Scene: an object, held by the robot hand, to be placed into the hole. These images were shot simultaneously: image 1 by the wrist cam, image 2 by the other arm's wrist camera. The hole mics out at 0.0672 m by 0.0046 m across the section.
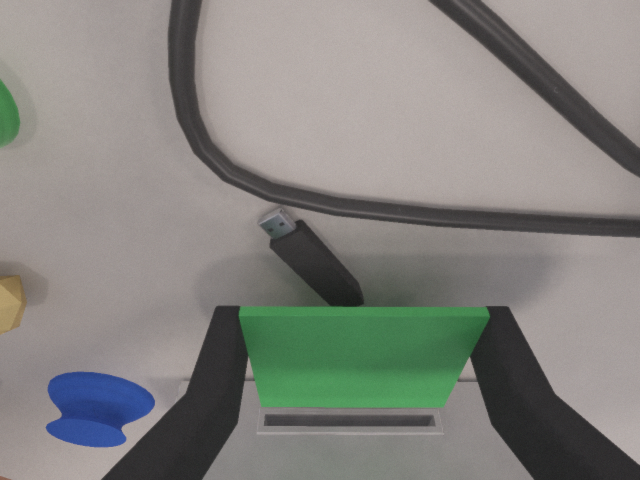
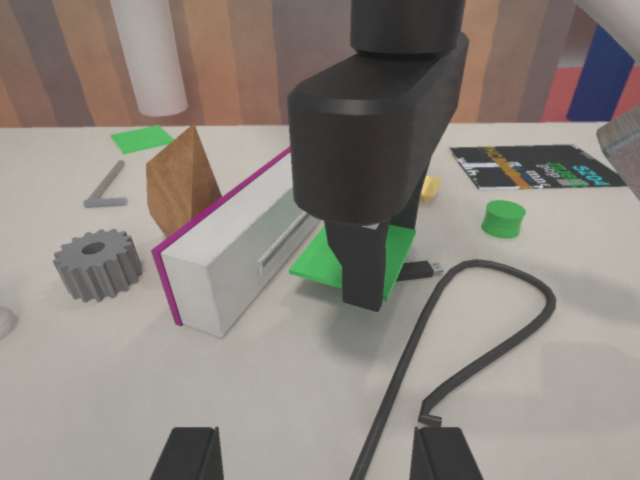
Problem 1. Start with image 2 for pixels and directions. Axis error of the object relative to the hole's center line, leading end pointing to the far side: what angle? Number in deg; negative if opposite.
+0.1
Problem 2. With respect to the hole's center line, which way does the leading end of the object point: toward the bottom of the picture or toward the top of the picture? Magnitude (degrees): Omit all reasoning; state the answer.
0.0°
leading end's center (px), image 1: (351, 403)
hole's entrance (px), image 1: (349, 420)
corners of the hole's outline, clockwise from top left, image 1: (264, 414), (433, 414), (436, 426), (263, 426)
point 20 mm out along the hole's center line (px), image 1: (352, 397)
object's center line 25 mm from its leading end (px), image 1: (356, 369)
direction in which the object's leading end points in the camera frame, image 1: [0.00, 0.73, 0.68]
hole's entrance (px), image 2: (290, 235)
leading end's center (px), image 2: (313, 240)
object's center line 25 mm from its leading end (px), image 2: (351, 249)
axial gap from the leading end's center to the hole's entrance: 16 mm
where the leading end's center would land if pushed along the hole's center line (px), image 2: (290, 235)
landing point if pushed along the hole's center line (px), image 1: (349, 421)
